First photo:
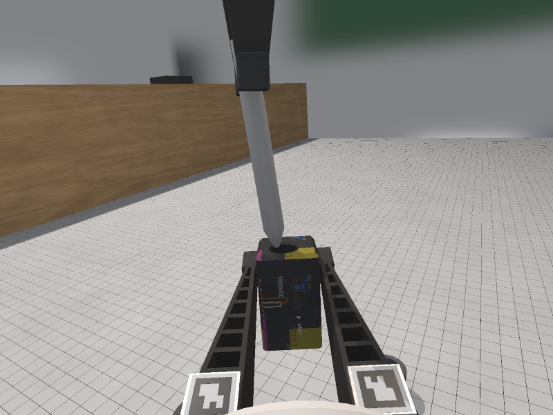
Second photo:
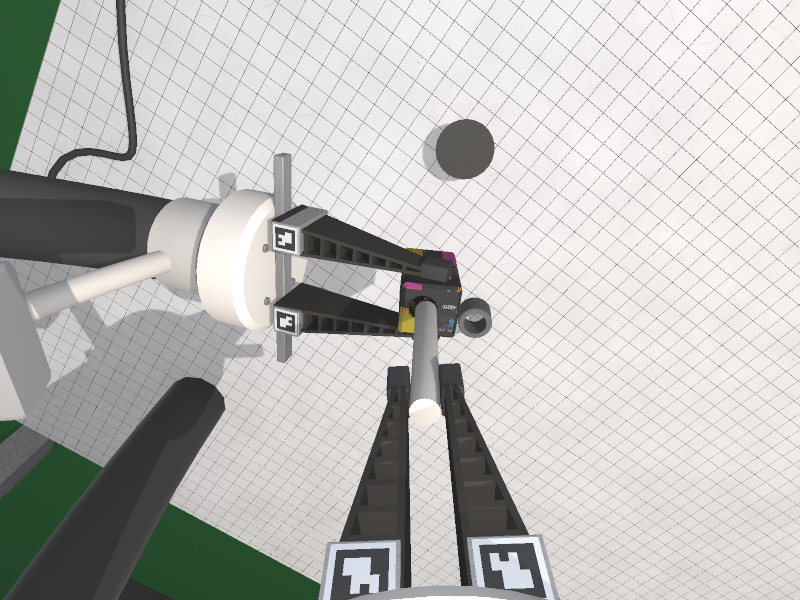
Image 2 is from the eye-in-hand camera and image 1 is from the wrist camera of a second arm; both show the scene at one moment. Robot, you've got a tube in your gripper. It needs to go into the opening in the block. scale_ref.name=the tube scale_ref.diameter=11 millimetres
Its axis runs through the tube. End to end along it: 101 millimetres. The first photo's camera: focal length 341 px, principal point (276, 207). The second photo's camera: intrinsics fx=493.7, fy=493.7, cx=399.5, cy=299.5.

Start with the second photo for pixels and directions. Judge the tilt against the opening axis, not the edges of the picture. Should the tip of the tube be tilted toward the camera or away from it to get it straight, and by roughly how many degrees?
Toward the camera, 6°

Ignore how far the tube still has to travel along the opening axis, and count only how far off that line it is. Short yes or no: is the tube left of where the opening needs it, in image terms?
No

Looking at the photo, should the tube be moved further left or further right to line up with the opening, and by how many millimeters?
Further left, 2 mm

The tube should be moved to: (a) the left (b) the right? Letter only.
a

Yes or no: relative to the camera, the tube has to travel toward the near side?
No
